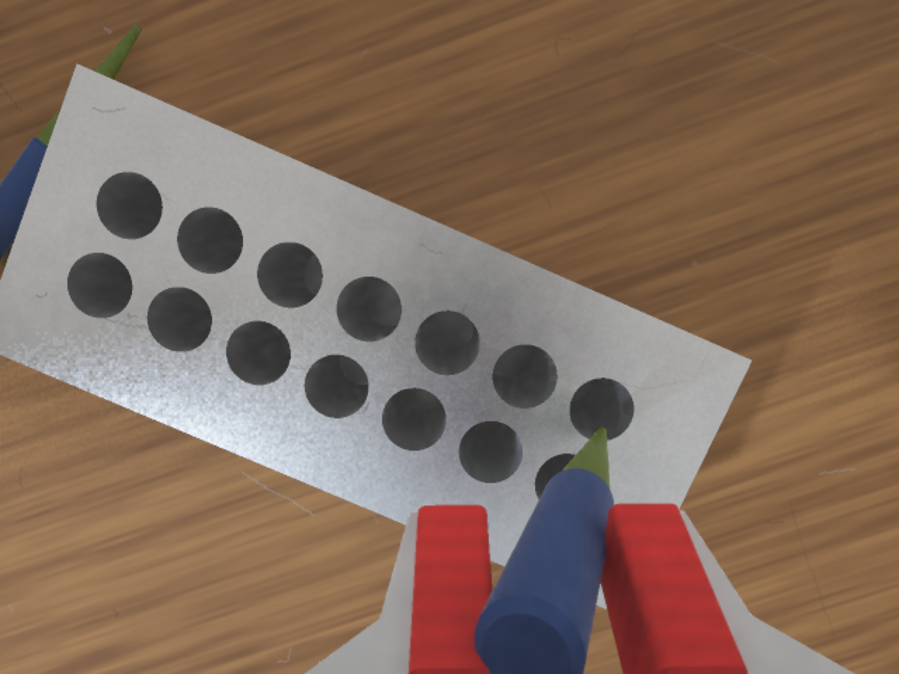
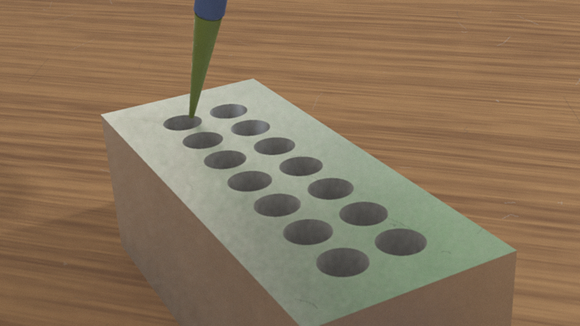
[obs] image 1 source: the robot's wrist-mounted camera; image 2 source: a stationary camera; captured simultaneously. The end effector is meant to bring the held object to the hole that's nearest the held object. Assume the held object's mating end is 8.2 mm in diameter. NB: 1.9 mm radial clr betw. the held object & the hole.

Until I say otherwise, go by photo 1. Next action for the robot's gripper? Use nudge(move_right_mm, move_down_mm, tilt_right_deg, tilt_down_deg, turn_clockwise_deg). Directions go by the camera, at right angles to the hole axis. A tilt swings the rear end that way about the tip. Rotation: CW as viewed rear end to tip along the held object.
nudge(-0.1, -4.0, 18, -1, 0)
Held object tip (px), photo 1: (602, 431)
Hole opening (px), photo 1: (601, 409)
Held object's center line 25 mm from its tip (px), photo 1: (588, 473)
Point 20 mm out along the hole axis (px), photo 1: (631, 437)
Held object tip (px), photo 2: (191, 116)
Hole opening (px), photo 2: (182, 122)
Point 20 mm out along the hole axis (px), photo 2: (175, 61)
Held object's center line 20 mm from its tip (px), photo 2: (200, 62)
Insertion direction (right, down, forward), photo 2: [0.05, 0.90, 0.44]
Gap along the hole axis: 0.4 mm
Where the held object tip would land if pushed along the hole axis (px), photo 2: (191, 118)
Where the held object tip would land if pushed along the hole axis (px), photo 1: (601, 431)
